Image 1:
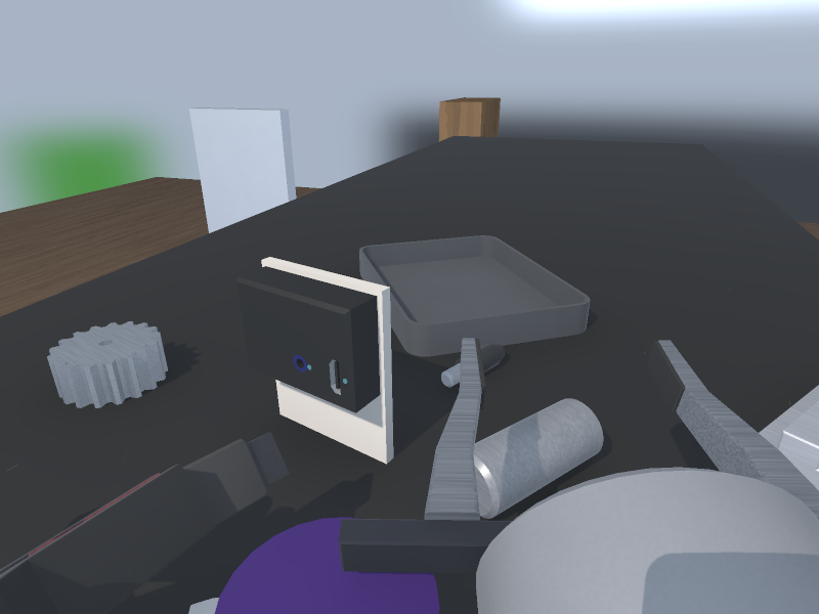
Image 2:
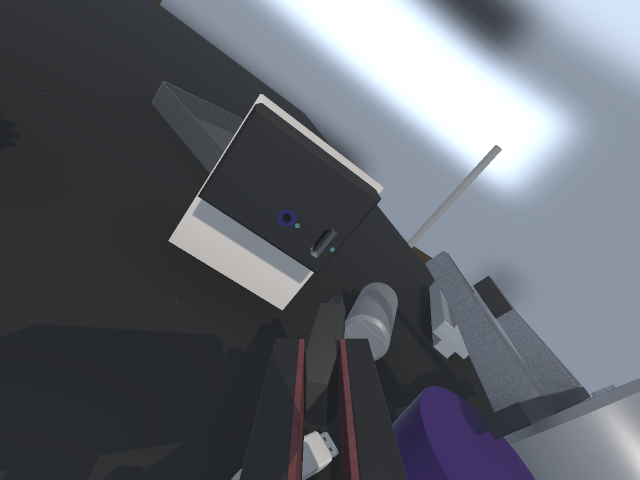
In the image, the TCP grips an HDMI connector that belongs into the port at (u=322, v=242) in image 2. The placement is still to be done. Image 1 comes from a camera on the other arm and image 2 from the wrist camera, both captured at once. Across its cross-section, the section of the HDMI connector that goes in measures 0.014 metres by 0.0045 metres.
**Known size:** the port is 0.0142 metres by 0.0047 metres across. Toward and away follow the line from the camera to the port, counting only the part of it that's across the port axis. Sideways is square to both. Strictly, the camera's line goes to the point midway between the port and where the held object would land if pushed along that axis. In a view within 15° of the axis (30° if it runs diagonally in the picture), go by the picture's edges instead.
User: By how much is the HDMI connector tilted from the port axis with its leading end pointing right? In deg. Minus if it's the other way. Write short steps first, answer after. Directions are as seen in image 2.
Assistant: Leading end at (335, 315)
30 mm back along its center line: (322, 375)
If it were straight, that would be at (339, 386)
The difference has a component of 16.7 px left
At about 4.07 px/mm, that's 16.7 / 4.07 = 4.1 mm
Its back end leans asin(4.1 / 30) = 8° that way, so its leading end points right
=> 8
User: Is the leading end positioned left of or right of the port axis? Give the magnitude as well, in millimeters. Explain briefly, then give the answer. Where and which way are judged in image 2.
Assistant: Leading end at (335, 315), port at (322, 242)
Gap along the axis ≈ 37.3 mm
Pushed straight in, it lands at (331, 264)
Its miss has a component of 8.3 px right
Scale that way ≈ 2.39 px/mm
Offset = 8.3 / 2.39 = 3.5 mm
=> right, 3.5 mm
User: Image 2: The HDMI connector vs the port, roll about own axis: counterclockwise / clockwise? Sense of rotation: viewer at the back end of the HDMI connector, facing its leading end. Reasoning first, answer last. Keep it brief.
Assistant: Across its leading end, its midline runs from (328, 315) to (341, 316)
Matched to the port, that would run from (329, 311) to (340, 319)
So it's rolled about 37° counterclockwise
=> counterclockwise
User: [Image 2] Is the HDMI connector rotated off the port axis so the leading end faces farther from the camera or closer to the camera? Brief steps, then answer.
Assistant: If it were straight, the HDMI connector would be seen about 35° from end-on
It's seen about 29° from end-on
Its back end leans 35 - 29 = 6° closer to the camera, so its leading end points farther from the camera
=> farther
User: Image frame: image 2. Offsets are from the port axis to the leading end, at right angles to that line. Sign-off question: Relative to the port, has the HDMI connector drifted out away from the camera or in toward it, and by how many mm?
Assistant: Out away from the camera, 10.1 mm
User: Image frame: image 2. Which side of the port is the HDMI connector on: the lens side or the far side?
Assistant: the far side
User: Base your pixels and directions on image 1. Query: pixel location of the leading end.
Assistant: (277, 452)
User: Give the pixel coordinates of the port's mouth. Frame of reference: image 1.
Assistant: (334, 376)
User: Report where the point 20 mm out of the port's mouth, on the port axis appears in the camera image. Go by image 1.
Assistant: (295, 402)
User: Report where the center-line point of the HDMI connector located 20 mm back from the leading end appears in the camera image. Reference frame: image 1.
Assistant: (217, 485)
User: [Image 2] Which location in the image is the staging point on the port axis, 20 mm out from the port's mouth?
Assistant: (322, 264)
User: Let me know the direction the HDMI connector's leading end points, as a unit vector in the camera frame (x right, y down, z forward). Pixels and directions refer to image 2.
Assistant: [0.14, -0.28, 0.95]
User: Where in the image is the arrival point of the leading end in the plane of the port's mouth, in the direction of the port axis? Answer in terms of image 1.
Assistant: (354, 397)
